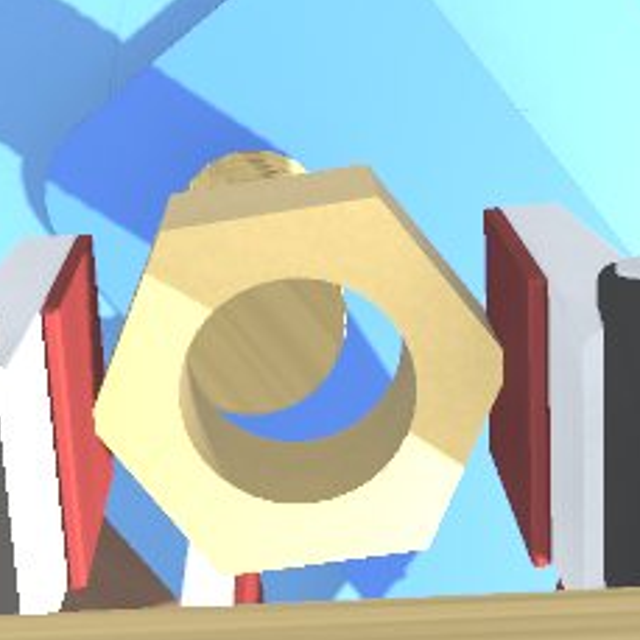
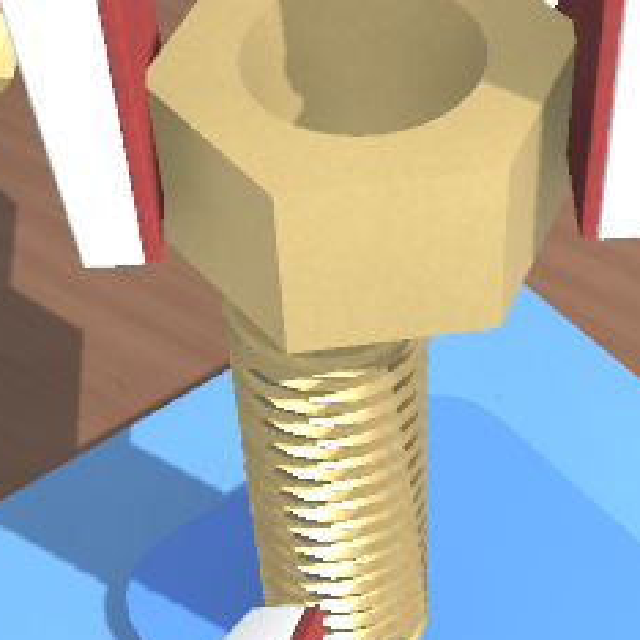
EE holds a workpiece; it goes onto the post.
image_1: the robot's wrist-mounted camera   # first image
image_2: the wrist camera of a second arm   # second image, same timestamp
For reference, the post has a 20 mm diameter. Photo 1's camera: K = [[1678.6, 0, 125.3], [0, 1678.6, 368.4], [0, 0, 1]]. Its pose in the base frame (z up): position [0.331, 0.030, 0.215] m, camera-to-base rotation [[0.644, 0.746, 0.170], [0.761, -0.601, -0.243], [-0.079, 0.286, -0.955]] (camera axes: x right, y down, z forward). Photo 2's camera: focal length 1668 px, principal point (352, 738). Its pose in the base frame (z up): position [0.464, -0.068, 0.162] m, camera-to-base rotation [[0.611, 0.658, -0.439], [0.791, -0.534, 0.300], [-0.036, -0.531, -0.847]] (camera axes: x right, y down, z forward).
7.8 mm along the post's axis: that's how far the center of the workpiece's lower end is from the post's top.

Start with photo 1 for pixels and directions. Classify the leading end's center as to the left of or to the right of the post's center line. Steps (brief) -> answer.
Leading end at (293, 340), post at (249, 326)
Gap along the axis ≈ 7.8 mm
Pushed straight on, it lands at (292, 319)
Its miss has a component of 43.2 px to the right
Scale that way ≈ 9.93 px/mm
Offset = 43.2 / 9.93 = 4.4 mm
Answer: Right
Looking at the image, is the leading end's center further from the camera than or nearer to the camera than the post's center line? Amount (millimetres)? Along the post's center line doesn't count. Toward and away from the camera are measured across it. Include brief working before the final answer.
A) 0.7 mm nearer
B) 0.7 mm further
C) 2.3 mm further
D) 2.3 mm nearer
Photo 1: leading end at (293, 340), post at (249, 326)
Photo 2: leading end at (368, 218), post at (324, 289)
Let g be the gap along the axis, d the offset away from photo 1's camera, and s the offset to the right in photo 1
s ≈ 4.3 mm
In photo 1 it looks 1.2 mm out along the axis: 0.26 g + 0.96 d - 0.05 s = 1.2
In photo 2 it looks 6.0 mm out along the axis: 0.73 g - 0.68 d - 0.04 s = 6.0
Solving: g = 7.8 mm, d = -0.7 mm
Answer: A
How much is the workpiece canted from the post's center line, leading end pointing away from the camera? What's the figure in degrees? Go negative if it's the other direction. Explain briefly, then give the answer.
If it were straight, the workpiece would be seen about 16° from end-on
It's seen about 16° from end-on
Its back end leans 16 - 16 = 0°
Answer: 0
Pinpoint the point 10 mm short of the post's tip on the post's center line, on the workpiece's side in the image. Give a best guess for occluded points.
(248, 354)
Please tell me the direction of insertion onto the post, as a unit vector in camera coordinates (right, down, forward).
[0.08, -0.29, 0.95]
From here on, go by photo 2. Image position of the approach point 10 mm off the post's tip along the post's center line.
(319, 205)
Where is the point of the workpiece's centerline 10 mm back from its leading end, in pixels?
(365, 125)
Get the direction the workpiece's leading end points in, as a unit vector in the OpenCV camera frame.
[0.04, 0.53, 0.85]
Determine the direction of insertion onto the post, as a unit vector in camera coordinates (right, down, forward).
[0.04, 0.53, 0.85]
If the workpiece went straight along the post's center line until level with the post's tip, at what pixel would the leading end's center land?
(370, 283)
